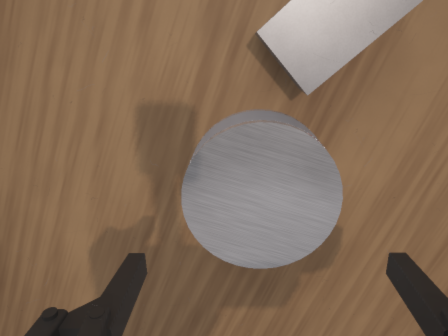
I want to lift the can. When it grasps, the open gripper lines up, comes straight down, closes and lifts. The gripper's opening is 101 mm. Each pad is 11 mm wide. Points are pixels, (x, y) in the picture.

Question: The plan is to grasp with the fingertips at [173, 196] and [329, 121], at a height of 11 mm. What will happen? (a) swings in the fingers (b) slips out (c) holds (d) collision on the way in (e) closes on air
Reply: c
